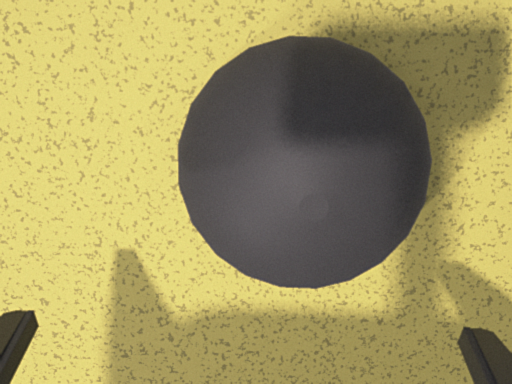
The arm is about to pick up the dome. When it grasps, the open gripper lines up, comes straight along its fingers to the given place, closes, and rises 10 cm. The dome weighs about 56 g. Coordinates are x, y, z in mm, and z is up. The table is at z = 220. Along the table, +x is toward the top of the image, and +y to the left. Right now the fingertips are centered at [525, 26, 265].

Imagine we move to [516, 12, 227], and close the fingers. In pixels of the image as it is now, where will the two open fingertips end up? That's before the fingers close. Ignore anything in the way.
[144, 271] and [453, 283]

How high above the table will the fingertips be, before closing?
7 mm

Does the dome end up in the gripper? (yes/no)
no

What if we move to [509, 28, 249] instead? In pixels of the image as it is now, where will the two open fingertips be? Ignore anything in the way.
[66, 336] and [420, 350]

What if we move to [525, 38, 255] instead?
[3, 293] and [390, 308]

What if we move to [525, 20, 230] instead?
[110, 248] and [431, 261]
